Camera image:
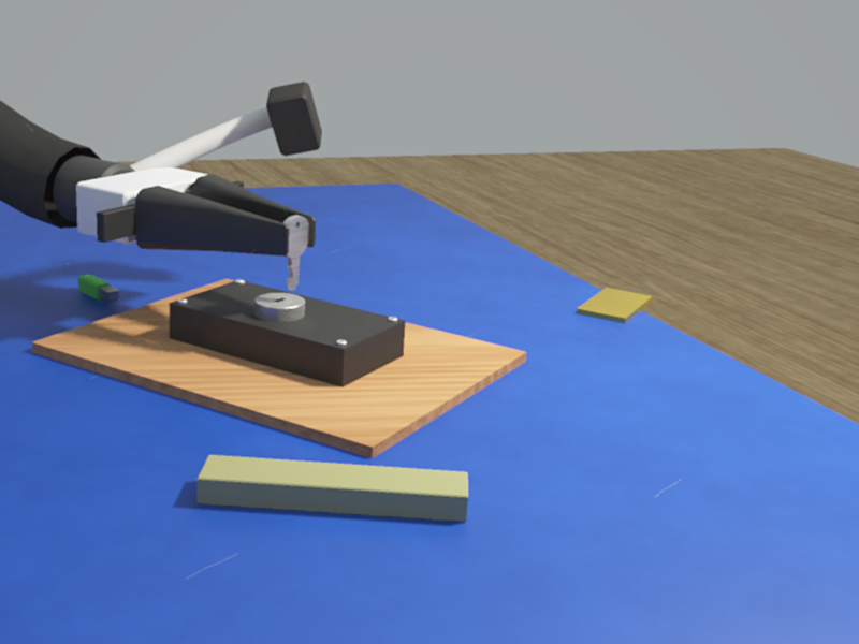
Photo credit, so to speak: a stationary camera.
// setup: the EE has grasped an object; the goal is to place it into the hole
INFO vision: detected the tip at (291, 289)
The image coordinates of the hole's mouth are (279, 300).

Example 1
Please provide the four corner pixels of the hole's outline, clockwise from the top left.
(273, 301), (282, 297), (286, 298), (277, 302)
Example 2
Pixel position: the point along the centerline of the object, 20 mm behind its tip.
(293, 256)
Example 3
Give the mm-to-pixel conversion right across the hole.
1.7
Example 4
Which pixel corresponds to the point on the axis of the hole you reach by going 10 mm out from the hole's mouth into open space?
(280, 283)
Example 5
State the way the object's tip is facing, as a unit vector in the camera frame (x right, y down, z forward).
[-0.08, 0.95, 0.31]
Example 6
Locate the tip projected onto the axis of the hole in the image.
(280, 287)
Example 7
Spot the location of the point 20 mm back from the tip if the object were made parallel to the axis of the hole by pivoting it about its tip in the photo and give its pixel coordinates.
(292, 256)
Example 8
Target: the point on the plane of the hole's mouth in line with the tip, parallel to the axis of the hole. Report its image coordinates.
(291, 302)
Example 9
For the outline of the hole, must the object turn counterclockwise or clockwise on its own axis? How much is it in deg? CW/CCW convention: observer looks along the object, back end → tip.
Can't tell exactly from this view: probably between 7 deg clockwise and 28 deg counterclockwise. I'd look again from closer, or from another side.
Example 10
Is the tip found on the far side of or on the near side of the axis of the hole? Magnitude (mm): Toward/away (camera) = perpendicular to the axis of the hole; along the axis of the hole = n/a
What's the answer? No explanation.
3.0 mm to the near side
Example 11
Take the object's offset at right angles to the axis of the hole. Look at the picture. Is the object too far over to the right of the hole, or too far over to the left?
right
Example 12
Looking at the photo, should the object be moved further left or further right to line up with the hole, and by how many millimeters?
Further left, 6.8 mm
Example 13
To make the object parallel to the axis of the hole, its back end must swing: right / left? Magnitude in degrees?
1 deg left
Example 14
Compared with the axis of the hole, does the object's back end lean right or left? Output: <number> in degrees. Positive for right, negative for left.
1
